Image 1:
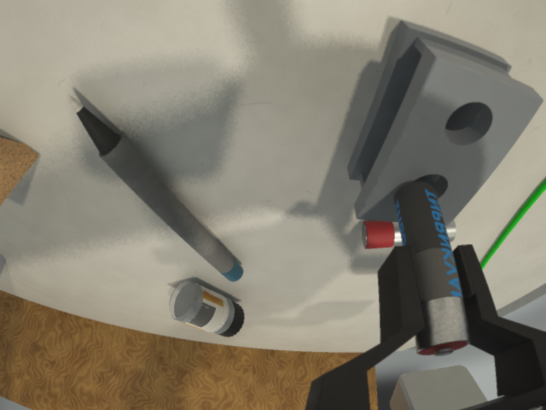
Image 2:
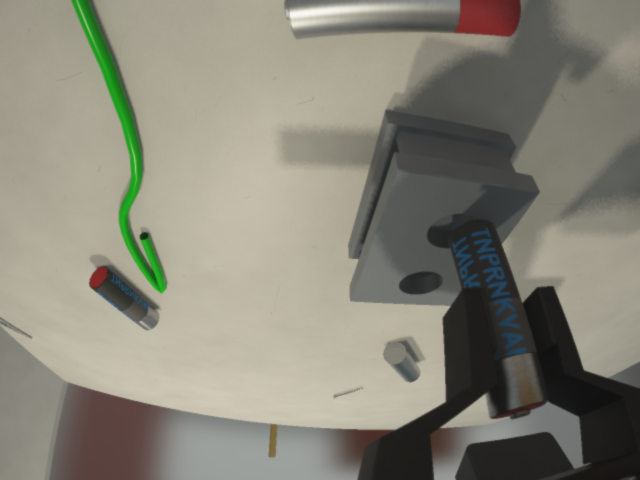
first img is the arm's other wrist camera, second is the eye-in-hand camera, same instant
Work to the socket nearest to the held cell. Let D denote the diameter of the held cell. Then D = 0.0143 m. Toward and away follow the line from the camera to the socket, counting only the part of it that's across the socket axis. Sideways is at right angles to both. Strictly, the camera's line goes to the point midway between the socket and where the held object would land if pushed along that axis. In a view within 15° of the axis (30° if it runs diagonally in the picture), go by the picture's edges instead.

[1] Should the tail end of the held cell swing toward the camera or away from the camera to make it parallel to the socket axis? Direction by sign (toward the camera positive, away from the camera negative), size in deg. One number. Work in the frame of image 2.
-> 2
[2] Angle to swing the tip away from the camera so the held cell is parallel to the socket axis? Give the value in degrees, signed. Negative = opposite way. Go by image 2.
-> 2
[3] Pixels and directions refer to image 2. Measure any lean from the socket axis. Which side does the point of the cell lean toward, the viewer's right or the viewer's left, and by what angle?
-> The viewer's left, 2°
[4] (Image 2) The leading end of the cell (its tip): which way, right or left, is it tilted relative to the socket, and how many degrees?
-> Left, 2°
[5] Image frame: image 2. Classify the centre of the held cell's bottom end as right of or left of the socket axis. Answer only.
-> right
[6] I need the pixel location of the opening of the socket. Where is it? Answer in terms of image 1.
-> [426, 190]
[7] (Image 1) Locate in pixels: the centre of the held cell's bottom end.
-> [414, 195]
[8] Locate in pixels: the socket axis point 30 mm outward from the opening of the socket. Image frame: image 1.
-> [452, 271]
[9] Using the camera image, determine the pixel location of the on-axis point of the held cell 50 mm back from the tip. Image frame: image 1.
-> [443, 349]
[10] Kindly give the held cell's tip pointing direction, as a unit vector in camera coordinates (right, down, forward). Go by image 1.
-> [0.07, -0.78, 0.62]
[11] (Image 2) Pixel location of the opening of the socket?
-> [453, 231]
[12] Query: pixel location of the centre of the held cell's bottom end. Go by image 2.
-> [471, 234]
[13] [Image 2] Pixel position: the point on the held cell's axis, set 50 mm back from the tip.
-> [519, 411]
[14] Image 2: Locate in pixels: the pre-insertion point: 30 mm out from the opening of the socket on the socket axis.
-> [475, 329]
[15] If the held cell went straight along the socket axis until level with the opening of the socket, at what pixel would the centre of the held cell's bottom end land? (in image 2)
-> [470, 230]
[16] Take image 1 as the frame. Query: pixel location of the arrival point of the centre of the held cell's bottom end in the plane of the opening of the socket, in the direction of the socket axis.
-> [412, 191]
